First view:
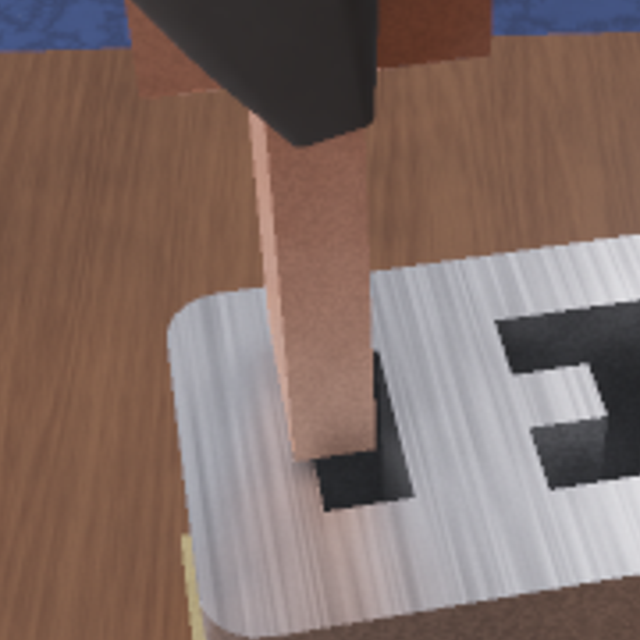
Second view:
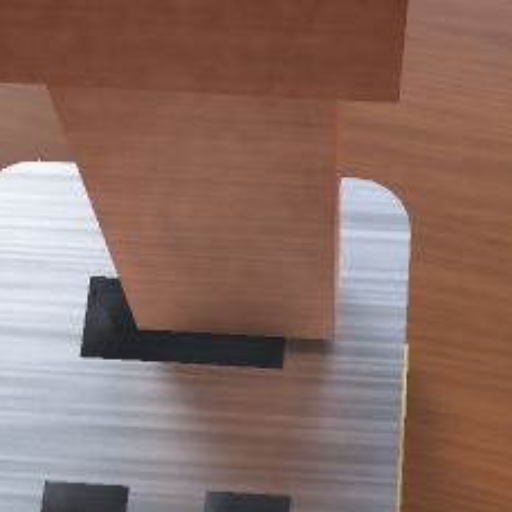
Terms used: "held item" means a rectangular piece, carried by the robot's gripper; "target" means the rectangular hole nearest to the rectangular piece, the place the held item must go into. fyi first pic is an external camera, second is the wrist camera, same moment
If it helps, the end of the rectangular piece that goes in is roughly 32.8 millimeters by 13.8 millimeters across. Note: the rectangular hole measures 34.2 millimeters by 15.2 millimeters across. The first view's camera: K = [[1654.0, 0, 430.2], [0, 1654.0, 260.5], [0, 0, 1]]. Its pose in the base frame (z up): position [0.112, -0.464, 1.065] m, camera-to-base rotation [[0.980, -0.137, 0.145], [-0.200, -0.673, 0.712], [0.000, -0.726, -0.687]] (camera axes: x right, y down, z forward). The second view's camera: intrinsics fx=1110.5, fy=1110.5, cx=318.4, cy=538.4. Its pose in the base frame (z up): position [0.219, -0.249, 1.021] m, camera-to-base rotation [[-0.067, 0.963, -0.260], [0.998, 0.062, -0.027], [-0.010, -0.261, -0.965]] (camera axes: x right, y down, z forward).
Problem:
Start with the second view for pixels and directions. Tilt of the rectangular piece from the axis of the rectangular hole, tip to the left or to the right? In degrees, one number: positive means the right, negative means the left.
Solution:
0.0

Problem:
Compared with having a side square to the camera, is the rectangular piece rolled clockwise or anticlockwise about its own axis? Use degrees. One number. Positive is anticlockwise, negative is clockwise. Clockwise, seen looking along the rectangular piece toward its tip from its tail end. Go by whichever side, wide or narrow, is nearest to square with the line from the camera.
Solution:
-13.6

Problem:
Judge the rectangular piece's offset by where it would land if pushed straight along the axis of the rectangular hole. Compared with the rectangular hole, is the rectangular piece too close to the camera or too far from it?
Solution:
Too far

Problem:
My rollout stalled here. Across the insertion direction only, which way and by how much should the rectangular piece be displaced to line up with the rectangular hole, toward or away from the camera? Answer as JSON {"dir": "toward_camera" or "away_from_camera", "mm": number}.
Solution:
{"dir": "toward_camera", "mm": 1.3}
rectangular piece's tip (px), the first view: (320, 384)
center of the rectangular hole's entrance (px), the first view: (352, 427)
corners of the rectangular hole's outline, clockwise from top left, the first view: (294, 362), (378, 349), (415, 497), (324, 512)
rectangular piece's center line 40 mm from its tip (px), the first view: (308, 212)
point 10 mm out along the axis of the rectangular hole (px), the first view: (350, 387)
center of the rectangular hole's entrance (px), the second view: (185, 321)
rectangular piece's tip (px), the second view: (239, 297)
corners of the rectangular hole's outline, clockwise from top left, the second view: (90, 275), (289, 287), (282, 369), (79, 357)
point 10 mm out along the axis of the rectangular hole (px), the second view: (177, 293)
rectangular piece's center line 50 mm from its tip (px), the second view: (207, 107)
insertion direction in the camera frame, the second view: [0.01, 0.26, 0.97]
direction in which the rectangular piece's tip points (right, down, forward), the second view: [0.01, 0.26, 0.97]
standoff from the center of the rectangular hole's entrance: 2.2 mm
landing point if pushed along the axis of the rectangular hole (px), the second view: (240, 303)
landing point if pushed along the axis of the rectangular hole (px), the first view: (321, 392)
